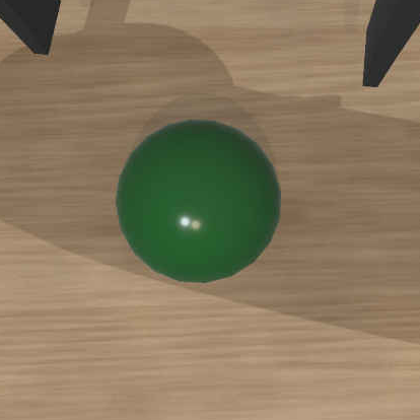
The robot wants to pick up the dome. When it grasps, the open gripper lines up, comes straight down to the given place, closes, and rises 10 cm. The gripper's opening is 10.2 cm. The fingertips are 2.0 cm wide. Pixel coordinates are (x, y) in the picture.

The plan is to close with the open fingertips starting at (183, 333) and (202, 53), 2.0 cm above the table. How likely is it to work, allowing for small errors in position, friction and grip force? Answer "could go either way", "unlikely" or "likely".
unlikely
